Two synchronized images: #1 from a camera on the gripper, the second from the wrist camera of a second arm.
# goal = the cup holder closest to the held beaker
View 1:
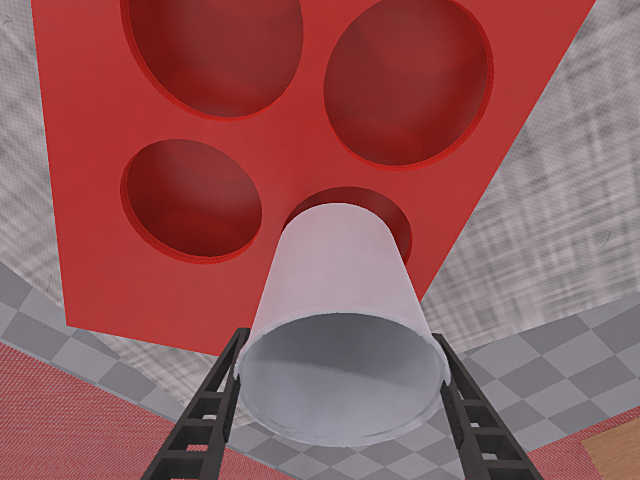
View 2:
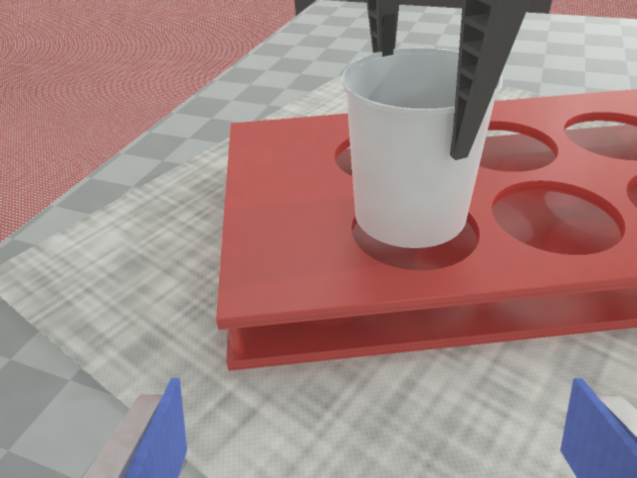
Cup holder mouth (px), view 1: (345, 247)
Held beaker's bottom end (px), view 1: (336, 255)
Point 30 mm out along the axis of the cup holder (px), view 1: (348, 288)
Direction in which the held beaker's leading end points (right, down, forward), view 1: [0.02, -0.54, 0.84]
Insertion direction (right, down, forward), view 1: [0.02, -0.54, 0.84]
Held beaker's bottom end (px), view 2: (410, 212)
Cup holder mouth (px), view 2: (414, 227)
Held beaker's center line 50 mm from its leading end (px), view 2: (417, 119)
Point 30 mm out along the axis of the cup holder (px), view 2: (419, 175)
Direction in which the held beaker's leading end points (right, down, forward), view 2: [0.05, 0.78, 0.63]
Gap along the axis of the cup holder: 6.3 mm
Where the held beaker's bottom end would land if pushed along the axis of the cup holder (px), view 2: (409, 222)
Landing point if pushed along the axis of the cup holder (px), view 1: (335, 247)

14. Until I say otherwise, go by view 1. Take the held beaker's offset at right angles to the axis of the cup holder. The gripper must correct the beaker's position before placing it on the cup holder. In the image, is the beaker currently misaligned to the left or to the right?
To the left

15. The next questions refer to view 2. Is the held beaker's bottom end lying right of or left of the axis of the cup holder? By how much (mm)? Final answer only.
Left, 2.8 mm
